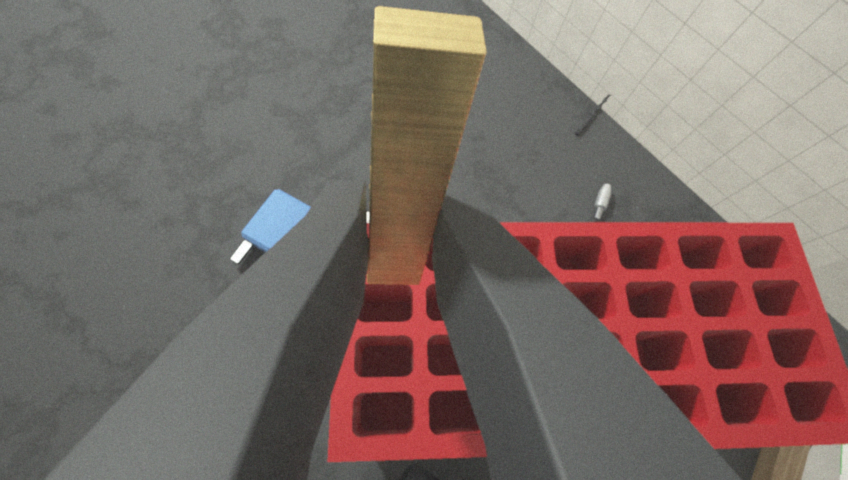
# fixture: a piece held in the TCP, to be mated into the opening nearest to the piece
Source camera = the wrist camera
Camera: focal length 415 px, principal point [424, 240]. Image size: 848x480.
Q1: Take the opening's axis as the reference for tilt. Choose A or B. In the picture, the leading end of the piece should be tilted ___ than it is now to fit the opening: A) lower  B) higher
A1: B
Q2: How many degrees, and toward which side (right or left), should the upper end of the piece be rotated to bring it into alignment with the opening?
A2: 4.4° to the left
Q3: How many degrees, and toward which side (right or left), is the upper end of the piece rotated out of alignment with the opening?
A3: 4.4° to the right
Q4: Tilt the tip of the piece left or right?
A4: Right
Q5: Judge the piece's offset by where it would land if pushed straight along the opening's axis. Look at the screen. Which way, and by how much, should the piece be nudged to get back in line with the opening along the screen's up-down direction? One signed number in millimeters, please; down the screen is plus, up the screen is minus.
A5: +2.2 mm
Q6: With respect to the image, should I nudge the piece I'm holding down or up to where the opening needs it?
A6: down
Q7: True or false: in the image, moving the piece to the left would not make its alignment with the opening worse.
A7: True
